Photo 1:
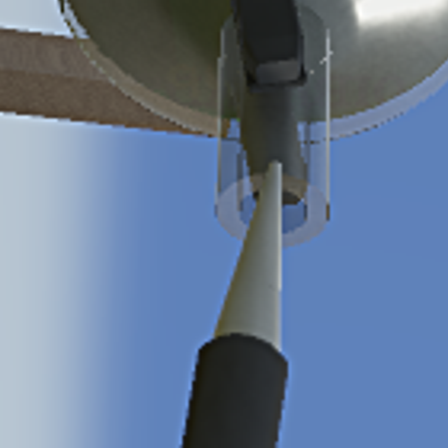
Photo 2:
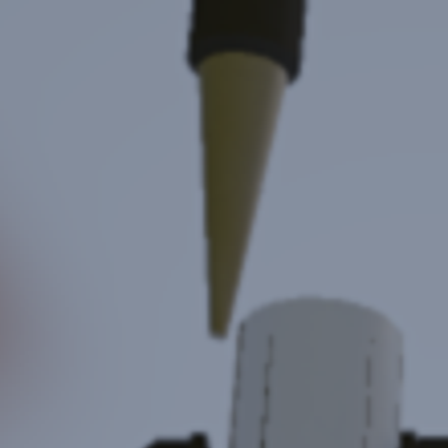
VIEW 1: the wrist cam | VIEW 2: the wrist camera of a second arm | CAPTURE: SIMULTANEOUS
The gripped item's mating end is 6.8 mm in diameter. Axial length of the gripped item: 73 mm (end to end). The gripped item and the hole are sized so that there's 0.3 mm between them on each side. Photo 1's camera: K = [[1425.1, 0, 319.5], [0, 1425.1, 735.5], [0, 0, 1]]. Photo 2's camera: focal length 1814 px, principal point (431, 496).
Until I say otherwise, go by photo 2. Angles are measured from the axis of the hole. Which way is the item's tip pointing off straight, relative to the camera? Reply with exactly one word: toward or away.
away

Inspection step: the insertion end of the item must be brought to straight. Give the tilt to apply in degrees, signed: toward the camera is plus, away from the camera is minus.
8°

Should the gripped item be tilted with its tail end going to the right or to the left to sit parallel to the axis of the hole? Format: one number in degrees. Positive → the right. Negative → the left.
-1

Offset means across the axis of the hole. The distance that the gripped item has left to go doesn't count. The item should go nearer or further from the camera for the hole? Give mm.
Nearer, 1.5 mm.
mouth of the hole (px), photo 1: (272, 212)
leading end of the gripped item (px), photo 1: (275, 166)
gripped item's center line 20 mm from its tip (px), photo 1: (246, 340)
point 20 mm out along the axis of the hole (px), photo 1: (271, 378)
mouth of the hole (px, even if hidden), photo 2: (320, 339)
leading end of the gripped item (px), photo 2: (218, 336)
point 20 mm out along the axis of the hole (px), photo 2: (334, 112)
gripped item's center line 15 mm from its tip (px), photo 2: (235, 152)
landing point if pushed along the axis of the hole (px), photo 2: (217, 341)
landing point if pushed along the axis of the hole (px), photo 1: (275, 163)

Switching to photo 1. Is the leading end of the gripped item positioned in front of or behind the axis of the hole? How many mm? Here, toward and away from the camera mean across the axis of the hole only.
7.5 mm in front

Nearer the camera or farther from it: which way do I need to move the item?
Farther from it.
